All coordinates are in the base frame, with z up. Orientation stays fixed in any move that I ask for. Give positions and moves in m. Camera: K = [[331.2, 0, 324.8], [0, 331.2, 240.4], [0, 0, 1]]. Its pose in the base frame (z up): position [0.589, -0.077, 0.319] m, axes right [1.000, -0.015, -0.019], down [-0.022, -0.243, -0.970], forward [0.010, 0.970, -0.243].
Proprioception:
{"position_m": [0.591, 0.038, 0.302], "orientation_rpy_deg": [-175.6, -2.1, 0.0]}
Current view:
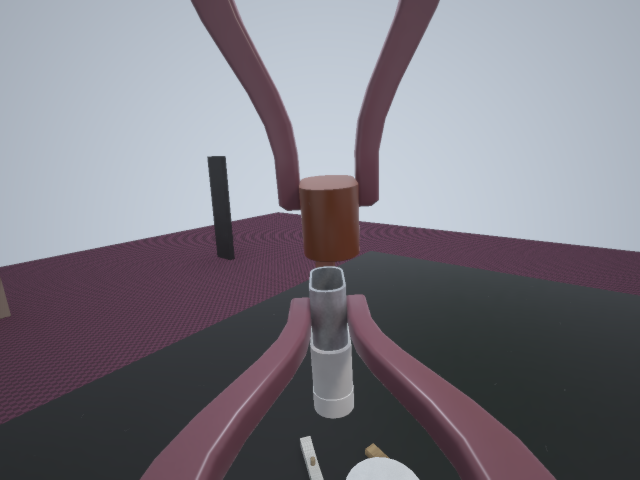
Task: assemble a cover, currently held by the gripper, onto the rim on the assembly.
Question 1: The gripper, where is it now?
[0.591, 0.038, 0.302]
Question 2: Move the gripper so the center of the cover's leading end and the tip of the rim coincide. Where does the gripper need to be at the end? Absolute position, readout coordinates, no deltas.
[0.589, 0.038, 0.289]
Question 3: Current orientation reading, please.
[-175.6, -2.1, 0.0]
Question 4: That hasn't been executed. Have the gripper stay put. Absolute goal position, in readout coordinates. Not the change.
[0.591, 0.038, 0.302]
